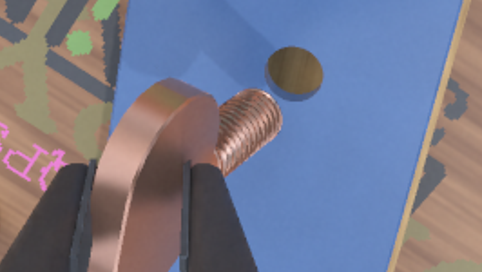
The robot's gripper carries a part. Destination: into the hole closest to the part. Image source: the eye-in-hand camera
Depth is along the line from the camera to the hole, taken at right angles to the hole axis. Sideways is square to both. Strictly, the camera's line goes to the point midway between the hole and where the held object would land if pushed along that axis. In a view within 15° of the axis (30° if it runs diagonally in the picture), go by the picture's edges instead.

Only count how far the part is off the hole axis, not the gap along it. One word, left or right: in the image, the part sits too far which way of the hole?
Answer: left
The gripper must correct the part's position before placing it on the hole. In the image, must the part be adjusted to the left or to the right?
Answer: To the right
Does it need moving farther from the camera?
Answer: No.
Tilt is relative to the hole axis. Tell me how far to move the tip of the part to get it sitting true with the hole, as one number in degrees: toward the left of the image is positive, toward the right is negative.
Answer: 17°
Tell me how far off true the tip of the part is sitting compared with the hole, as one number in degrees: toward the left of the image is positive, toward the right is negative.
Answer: -17°
